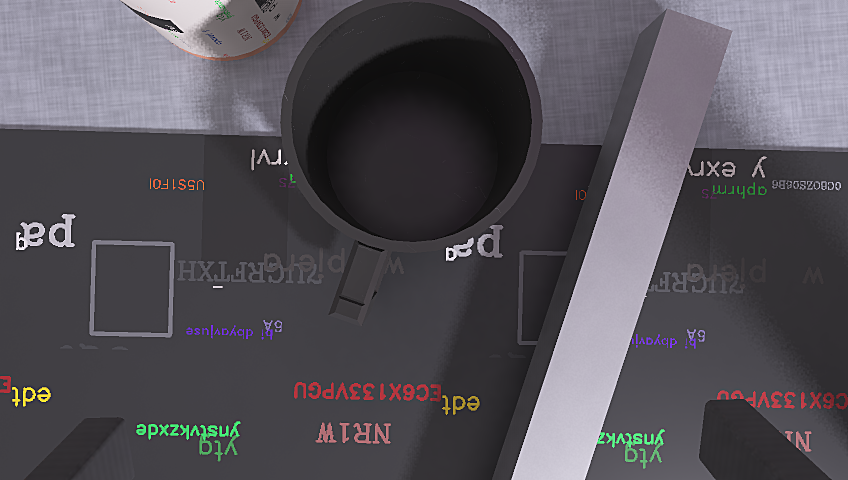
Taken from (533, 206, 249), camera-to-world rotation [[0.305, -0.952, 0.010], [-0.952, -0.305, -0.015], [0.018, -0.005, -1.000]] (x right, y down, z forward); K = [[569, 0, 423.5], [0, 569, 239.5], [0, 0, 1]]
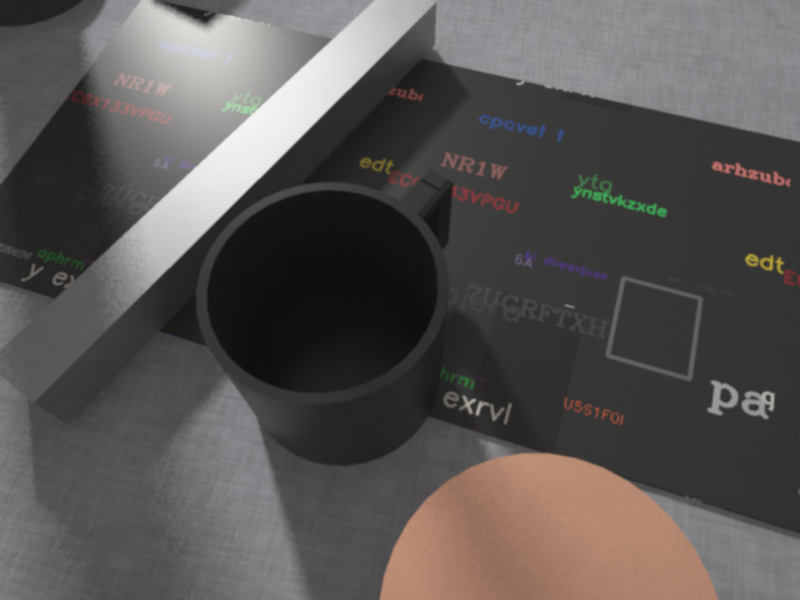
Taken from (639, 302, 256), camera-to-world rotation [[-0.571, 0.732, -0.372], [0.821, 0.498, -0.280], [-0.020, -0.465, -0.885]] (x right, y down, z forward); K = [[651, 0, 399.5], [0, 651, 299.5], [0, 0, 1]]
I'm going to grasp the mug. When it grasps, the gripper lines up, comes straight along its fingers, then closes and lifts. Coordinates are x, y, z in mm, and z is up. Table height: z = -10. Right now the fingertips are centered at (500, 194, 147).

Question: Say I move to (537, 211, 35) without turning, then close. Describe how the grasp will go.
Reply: It's held firmly, and lifts cleanly.

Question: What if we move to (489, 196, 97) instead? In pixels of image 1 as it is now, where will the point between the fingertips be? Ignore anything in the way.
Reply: (397, 409)
